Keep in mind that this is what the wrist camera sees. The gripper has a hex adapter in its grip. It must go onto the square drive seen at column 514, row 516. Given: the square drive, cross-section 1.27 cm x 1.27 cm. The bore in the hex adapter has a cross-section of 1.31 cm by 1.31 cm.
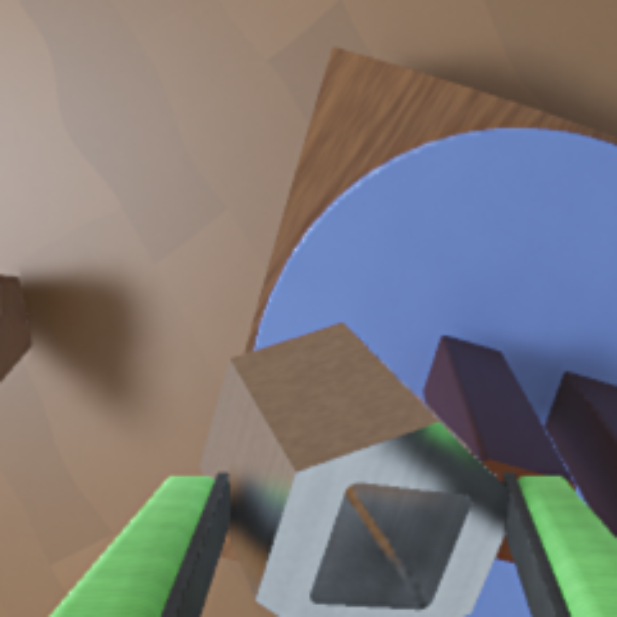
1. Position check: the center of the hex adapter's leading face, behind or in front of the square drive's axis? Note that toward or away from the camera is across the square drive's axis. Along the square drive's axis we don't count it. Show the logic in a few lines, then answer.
Leading end at x=308, y=427, square drive at x=514, y=516
Gap along the axis ≈ 4.5 mm
Pushed straight on, it lands at x=310, y=415
Its miss has a component of 128.6 px toward the viewer
Scale that way ≈ 7.59 px/mm
Offset = 128.6 / 7.59 = 16.9 mm
Answer: In front

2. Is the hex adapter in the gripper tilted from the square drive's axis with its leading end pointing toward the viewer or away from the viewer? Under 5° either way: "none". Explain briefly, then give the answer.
If it were straight, the hex adapter would be seen about 19° from end-on
It's seen about 31° from end-on
Its rear end leans 31 - 19 = 12° away from the viewer, so its leading end points toward the viewer
Answer: Toward

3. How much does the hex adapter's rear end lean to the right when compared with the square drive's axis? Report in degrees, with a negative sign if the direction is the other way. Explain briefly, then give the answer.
Leading end at x=308, y=427
20 mm back along its center line: x=367, y=515
If it were straight, that would be at x=296, y=494
The difference has a component of 65.6 px to the right
At about 10.32 px/mm, that's 65.6 / 10.32 = 6.4 mm
Its rear end leans asin(6.4 / 20) = 19° that way, so its leading end points to the left
Answer: 19

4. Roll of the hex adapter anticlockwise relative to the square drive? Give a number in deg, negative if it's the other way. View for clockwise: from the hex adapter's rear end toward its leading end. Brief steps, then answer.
Across its leading end, its midline runs from x=279, y=519 to x=340, y=327
Matched to the square drive, that would run from x=280, y=519 to x=339, y=327
So it's rolled about 1° clockwise
Answer: -1
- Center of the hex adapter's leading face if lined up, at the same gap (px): x=520, y=531
